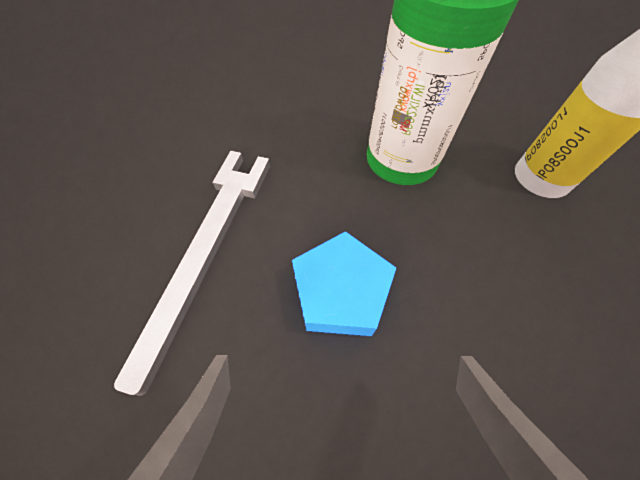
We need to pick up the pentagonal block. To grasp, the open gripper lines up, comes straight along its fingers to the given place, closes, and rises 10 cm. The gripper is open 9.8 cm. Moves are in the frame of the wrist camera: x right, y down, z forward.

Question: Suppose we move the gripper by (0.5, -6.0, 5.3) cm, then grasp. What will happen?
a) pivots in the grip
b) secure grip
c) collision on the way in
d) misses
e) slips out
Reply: d

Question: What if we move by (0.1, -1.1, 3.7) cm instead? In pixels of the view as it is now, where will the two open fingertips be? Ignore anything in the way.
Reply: (251, 323) and (430, 323)

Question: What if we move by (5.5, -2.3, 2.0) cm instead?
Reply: (351, 309) and (550, 309)

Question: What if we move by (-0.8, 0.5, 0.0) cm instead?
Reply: (211, 384) and (440, 385)

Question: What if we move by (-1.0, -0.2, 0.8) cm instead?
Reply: (211, 360) and (427, 360)

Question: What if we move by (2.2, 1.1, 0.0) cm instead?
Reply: (279, 399) and (508, 400)

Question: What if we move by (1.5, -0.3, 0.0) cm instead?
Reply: (262, 366) and (492, 366)

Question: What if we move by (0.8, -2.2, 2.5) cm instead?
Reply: (259, 307) and (451, 307)
